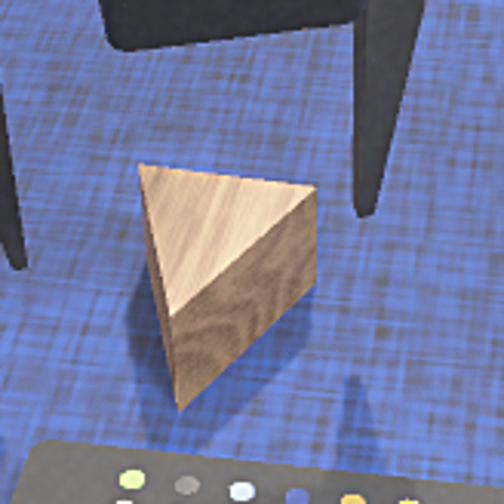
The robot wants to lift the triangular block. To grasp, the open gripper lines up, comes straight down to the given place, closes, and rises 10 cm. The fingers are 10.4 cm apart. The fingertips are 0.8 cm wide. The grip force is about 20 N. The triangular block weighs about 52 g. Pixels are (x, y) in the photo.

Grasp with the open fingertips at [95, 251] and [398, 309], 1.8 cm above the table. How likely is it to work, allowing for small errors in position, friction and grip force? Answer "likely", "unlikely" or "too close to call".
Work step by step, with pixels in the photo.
Way in: clear.
The fingers overlap it by 2.4 cm from their tips.
Width at the pads: 4.4 cm
Once gripped, the pads press on it about 25° from head-on.
Weight: about 52 g
Center of mass: [211, 268], 0.2 cm horizontally from the middle of where it's gripped
The pads can hold that.
Answer: likely
